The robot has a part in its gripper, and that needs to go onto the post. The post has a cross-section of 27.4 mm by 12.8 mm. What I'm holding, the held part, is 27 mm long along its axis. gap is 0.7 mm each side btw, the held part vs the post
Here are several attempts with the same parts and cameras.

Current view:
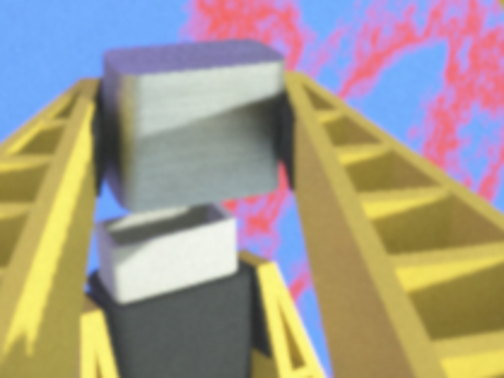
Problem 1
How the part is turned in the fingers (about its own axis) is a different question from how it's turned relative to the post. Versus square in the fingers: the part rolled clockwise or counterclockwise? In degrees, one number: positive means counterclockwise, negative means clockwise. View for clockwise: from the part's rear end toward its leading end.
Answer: +18.8
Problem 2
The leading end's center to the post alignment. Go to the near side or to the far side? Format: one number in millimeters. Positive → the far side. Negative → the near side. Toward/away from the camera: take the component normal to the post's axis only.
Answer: +6.3
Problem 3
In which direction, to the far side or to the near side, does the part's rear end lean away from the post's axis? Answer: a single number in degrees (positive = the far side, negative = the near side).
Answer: +1.0
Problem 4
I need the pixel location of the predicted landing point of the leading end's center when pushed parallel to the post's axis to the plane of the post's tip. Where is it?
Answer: (194, 234)

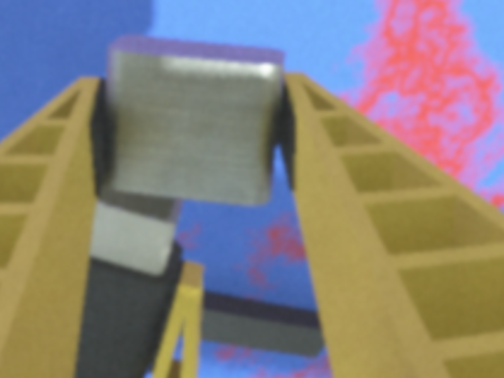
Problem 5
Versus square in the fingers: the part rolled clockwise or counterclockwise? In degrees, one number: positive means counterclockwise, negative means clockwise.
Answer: -8.2
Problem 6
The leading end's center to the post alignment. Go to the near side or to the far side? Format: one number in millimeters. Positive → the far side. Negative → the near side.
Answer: +4.7
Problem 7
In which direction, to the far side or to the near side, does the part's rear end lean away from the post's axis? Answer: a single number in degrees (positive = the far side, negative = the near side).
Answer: +10.3
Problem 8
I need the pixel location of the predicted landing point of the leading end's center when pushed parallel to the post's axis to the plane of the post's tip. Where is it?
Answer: (178, 219)

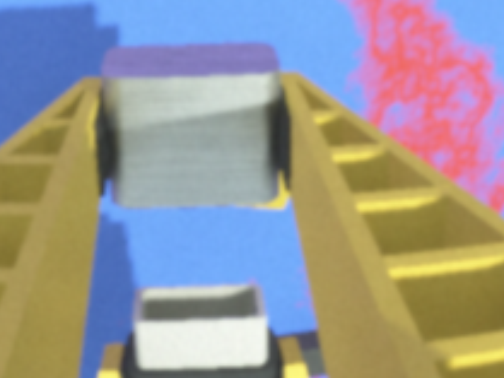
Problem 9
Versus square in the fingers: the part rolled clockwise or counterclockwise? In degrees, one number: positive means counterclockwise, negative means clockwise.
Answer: 0.0
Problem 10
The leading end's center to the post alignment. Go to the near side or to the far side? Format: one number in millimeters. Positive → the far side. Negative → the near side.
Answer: 0.0
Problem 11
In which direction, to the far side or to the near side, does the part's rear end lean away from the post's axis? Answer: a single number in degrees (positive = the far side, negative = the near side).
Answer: 0.0
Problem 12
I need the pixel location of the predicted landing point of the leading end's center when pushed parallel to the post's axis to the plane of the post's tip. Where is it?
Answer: (199, 303)

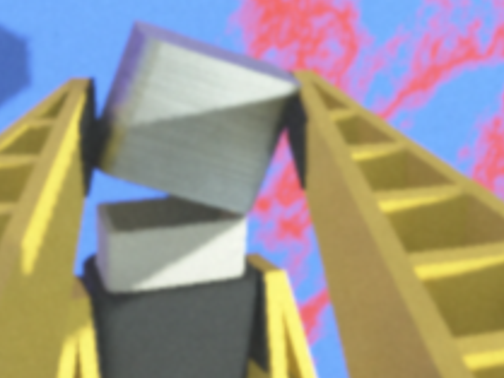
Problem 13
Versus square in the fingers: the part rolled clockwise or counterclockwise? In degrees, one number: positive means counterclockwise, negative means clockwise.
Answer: +10.4
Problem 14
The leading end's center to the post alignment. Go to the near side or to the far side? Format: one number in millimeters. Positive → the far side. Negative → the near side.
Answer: -2.3
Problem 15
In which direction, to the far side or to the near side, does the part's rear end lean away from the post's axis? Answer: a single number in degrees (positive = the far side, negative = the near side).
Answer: +8.5
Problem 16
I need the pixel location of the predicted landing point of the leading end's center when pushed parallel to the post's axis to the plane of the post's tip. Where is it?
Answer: (168, 205)

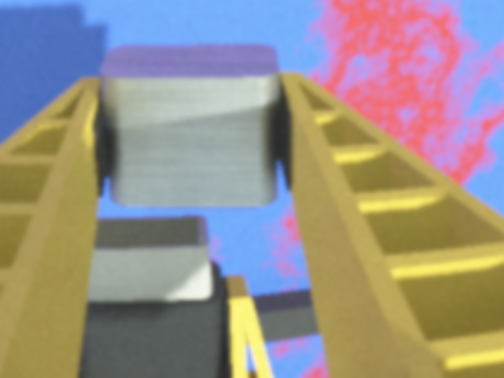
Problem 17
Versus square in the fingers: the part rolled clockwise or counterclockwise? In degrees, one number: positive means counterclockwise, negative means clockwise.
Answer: -4.0
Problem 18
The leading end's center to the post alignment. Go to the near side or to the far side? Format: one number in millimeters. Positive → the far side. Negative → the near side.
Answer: +3.5
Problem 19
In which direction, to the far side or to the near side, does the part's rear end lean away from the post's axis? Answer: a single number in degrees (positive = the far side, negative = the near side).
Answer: 0.0
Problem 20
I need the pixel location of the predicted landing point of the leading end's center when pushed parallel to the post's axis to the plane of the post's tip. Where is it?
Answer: (196, 239)

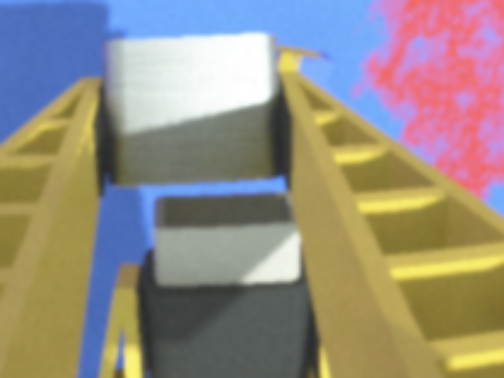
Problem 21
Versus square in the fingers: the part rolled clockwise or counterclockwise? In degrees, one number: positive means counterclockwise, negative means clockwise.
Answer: +3.3
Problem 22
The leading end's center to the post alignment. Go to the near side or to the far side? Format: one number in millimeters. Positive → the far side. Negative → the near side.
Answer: -1.5
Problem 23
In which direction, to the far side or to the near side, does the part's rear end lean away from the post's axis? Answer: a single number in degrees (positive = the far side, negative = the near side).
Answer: +19.9
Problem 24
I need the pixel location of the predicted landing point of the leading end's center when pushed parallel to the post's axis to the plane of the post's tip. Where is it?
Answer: (196, 206)

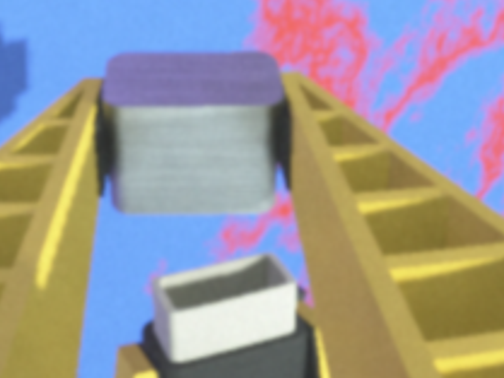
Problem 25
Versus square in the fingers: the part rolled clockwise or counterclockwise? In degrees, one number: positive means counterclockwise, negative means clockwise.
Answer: -0.2
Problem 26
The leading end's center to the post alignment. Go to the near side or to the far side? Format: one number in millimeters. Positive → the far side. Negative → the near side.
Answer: -8.0
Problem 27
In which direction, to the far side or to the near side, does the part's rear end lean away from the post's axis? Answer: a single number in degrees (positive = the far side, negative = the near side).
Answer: -11.6
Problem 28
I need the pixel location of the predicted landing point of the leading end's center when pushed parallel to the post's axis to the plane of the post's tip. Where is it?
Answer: (195, 259)
